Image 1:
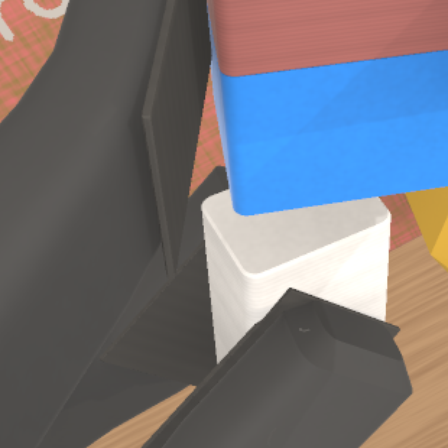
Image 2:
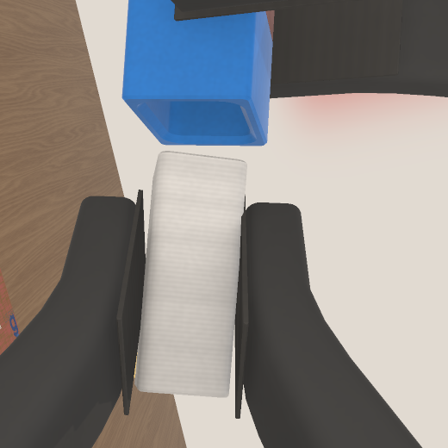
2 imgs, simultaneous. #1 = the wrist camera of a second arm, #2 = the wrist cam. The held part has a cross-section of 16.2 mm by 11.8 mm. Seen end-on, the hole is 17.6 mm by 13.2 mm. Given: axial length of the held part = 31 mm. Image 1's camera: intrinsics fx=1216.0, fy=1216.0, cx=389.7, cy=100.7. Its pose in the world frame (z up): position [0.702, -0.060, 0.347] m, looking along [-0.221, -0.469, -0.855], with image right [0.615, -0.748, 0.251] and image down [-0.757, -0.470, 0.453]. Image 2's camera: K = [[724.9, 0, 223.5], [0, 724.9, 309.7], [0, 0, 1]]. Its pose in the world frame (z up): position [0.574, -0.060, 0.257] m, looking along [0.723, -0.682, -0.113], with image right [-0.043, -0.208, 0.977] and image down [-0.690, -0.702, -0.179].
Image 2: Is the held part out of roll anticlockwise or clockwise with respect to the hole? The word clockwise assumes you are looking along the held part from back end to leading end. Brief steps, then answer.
Across its leading end, its midline runs from x=155, y=164 to x=239, y=174
Matched to the hole, that would run from x=156, y=168 to x=239, y=171
So it's rolled about 18° clockwise
=> clockwise
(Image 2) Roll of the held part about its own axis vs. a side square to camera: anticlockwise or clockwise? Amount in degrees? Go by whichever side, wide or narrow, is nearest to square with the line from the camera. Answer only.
5 degrees clockwise
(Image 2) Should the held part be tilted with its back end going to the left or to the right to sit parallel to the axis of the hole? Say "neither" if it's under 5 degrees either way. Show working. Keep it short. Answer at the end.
Leading end at x=197, y=169
30 mm back along its center line: x=179, y=383
If it were straight, that would be at x=184, y=384
The difference has a component of 5.3 px to the left
At about 7.26 px/mm, that's 5.3 / 7.26 = 0.7 mm
Its back end leans asin(0.7 / 30) = 1° that way, so its leading end points to the right
=> neither
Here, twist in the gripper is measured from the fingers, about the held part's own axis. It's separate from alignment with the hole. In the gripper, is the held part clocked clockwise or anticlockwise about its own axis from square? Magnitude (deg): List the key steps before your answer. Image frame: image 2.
Across its leading end, its midline runs from x=155, y=164 to x=239, y=174
Square in the fingers, that would run from x=155, y=166 to x=239, y=173
So it's rolled about 7° clockwise
=> 7 degrees clockwise
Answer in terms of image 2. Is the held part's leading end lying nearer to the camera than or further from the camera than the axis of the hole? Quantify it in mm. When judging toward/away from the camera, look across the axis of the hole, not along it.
4.7 mm nearer
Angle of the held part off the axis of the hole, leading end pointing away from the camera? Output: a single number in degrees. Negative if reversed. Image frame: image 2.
1
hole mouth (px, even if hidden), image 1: x=338, y=137
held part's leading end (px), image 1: x=296, y=209
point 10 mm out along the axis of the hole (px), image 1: x=339, y=209
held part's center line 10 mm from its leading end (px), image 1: x=297, y=273
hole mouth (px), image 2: x=200, y=124
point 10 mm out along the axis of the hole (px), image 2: x=196, y=191
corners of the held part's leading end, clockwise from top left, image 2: x=159, y=148, x=249, y=160, x=229, y=187, x=152, y=178
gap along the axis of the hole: 7.9 mm
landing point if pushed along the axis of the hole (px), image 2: x=201, y=114
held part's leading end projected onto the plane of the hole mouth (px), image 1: x=293, y=151
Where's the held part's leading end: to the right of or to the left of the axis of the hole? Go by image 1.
left
